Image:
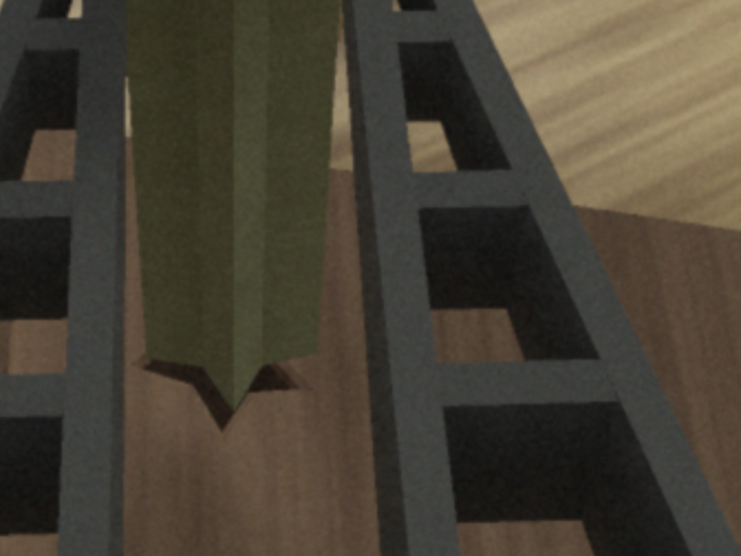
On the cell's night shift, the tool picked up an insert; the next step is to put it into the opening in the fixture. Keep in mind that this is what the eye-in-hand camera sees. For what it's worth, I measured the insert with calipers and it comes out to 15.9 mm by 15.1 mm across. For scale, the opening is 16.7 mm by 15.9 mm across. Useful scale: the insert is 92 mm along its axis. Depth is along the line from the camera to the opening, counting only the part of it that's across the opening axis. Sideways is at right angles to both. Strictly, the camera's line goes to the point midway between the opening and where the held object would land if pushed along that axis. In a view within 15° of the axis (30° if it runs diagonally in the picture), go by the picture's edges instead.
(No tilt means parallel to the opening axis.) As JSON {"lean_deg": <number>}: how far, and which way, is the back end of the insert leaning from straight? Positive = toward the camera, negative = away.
{"lean_deg": 9}
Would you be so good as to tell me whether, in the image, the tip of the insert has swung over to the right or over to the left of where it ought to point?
It has swung 13° over to the right.
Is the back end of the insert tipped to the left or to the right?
left
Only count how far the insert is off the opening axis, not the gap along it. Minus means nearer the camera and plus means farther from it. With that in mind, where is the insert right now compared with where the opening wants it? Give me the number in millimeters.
-6 mm
